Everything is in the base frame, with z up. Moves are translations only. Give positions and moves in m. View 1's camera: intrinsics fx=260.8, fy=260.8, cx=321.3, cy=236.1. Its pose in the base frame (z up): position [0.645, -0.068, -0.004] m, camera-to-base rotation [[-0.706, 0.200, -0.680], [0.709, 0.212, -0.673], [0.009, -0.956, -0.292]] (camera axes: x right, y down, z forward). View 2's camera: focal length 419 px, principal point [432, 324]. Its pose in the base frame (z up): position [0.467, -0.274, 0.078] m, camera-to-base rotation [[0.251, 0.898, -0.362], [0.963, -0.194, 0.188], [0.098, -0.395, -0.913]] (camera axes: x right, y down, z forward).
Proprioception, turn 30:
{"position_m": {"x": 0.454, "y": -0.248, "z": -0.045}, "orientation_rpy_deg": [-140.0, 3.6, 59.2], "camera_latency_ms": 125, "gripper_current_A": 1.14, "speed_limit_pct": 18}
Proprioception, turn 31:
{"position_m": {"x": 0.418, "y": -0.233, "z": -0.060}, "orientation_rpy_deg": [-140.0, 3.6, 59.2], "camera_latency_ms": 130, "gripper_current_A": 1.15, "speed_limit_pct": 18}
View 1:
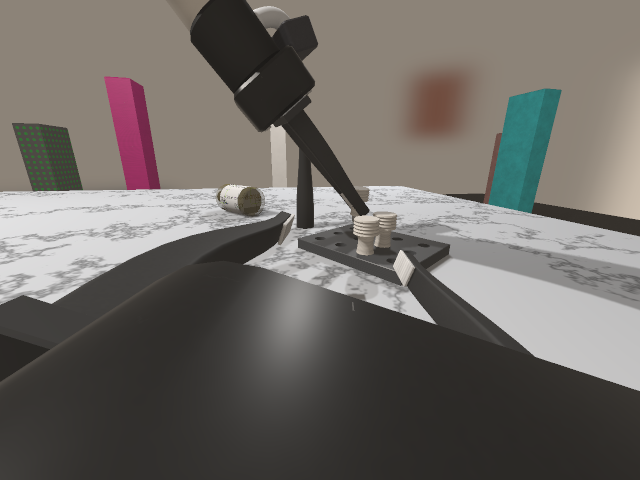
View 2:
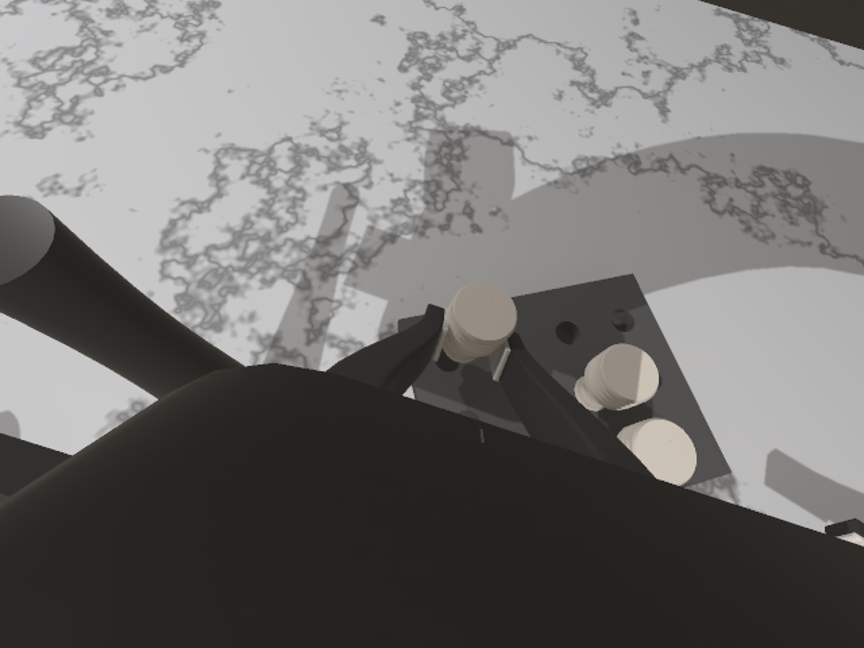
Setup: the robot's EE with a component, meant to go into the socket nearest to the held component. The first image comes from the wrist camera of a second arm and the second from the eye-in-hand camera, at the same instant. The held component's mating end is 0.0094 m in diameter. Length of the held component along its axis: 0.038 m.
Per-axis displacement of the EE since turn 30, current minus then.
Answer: {"x": -0.036, "y": 0.015, "z": -0.015}
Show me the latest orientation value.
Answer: [-140.0, 3.6, 59.2]
